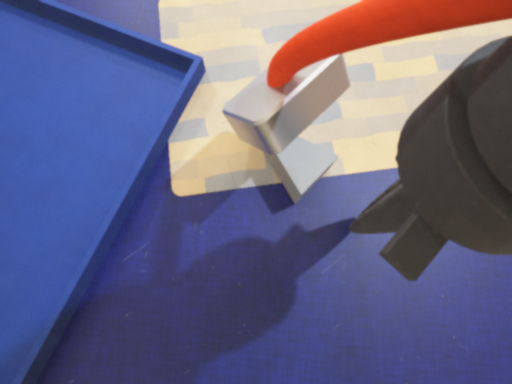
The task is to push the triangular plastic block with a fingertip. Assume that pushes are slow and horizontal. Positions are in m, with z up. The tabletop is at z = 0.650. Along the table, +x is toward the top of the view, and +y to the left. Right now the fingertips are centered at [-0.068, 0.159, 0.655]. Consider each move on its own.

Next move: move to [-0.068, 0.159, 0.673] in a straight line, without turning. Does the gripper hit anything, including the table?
No.

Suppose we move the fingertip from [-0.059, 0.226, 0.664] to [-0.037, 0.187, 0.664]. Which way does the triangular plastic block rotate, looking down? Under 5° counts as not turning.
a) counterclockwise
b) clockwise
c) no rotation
a

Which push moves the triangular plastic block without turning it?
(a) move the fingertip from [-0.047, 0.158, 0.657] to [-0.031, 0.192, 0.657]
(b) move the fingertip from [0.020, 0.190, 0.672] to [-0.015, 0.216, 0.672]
(a)

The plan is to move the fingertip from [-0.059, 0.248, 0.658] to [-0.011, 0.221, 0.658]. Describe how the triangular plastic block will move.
It slides, and turns clockwise by about 35° (seen from above).

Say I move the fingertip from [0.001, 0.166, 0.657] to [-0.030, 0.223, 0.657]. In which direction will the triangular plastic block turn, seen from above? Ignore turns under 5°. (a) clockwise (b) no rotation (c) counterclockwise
a

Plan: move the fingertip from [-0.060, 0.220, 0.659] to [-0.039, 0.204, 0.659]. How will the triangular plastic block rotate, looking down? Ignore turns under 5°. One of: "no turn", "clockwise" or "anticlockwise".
anticlockwise
